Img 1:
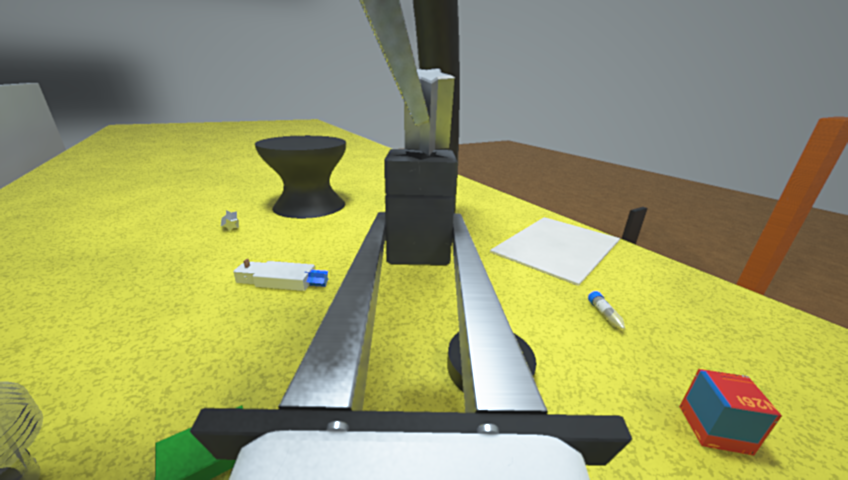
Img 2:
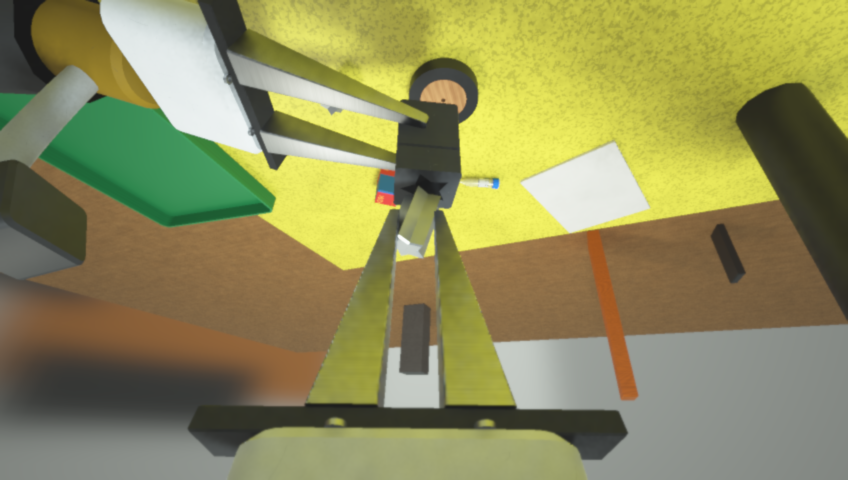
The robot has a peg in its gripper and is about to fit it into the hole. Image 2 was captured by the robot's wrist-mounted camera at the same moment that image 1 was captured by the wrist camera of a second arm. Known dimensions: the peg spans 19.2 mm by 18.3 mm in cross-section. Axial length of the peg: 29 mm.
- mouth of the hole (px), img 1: (420, 154)
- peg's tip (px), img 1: (425, 146)
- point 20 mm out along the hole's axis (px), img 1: (422, 106)
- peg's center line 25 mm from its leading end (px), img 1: (427, 86)
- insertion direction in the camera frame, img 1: [-0.03, 0.92, 0.40]
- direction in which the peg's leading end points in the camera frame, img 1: [-0.03, 0.76, 0.65]
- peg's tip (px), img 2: (424, 198)
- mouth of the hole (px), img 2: (425, 190)
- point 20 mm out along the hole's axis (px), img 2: (425, 224)
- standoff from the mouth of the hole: 3.7 mm
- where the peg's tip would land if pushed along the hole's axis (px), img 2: (425, 192)
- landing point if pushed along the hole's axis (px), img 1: (425, 155)
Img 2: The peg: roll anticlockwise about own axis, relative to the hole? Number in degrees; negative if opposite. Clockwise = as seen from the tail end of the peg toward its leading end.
7
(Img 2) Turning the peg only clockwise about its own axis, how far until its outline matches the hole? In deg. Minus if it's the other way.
7
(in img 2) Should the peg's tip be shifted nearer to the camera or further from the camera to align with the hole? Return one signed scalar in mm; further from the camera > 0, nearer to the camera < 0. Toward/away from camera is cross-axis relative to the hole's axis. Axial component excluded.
-2.1
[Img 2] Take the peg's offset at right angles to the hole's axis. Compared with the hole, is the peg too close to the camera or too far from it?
Too far
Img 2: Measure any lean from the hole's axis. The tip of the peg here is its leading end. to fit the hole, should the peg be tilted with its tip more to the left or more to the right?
left
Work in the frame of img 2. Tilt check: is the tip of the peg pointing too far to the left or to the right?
right
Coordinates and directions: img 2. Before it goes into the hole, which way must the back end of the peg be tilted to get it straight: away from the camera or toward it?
The back end must be tilted 2° away from the camera.
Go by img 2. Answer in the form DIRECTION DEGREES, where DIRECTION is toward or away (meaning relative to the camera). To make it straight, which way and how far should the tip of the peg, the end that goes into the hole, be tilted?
toward 2
